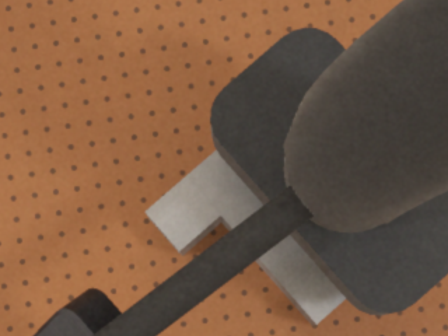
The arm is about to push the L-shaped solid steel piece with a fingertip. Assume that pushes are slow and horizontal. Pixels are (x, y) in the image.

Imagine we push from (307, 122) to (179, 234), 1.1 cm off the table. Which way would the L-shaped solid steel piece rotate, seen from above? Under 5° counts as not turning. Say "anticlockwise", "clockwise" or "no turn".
anticlockwise
